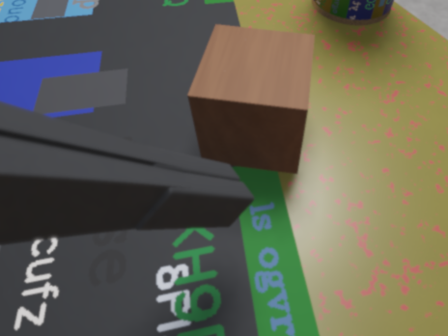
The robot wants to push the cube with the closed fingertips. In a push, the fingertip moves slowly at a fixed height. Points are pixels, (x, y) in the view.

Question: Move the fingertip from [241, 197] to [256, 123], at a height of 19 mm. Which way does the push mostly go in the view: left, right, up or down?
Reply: up

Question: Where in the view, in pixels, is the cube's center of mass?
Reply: [256, 99]

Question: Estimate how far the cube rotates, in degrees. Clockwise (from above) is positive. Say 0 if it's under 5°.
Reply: 0
